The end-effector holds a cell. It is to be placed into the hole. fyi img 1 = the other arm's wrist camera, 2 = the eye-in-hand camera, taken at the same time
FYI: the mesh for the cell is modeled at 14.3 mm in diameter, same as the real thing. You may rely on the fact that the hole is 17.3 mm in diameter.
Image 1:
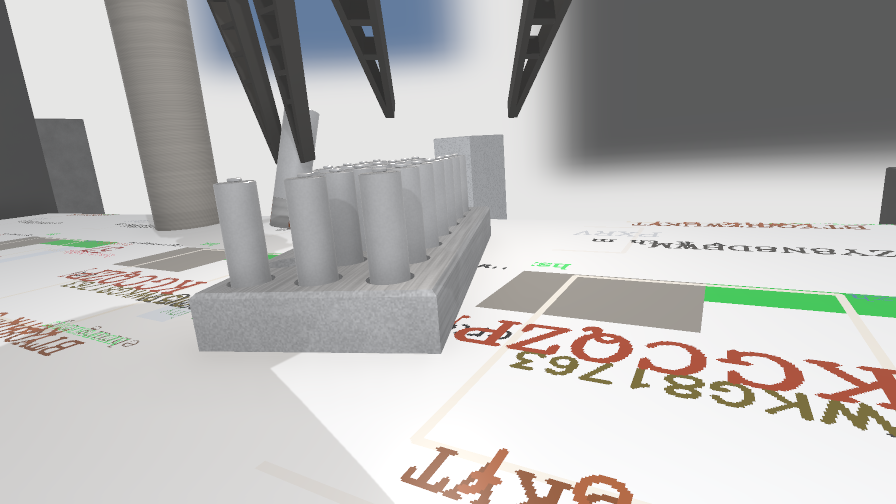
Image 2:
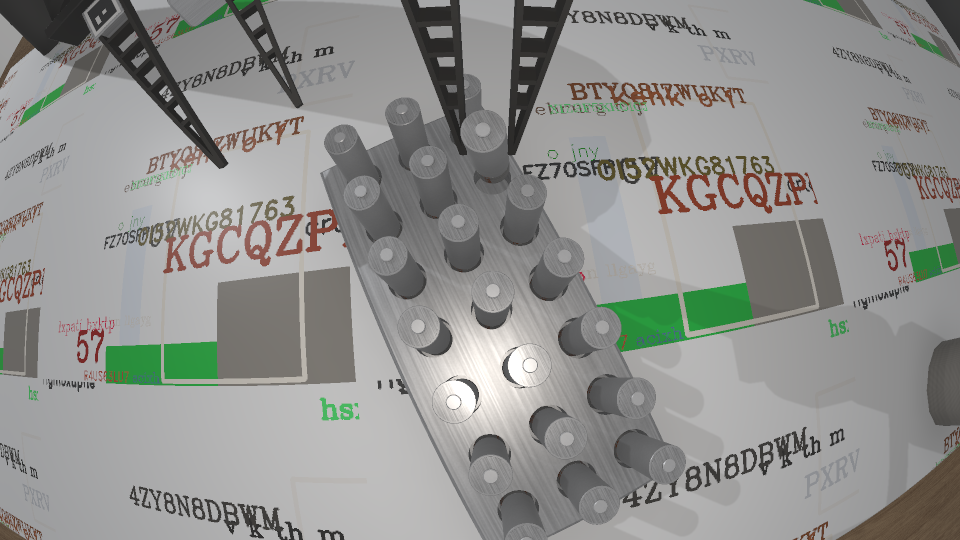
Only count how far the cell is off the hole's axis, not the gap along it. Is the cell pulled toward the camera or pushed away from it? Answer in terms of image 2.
pulled
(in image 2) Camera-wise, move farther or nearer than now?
Farther
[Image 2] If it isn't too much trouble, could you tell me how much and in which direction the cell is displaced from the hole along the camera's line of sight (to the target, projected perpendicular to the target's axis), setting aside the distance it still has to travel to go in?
3 mm toward the camera
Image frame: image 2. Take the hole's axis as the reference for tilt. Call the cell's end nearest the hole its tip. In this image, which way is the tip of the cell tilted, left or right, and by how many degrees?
Right, 3.8 degrees
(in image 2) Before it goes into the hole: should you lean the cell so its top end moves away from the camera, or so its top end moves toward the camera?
away
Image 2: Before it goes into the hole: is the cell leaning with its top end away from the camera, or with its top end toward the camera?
toward
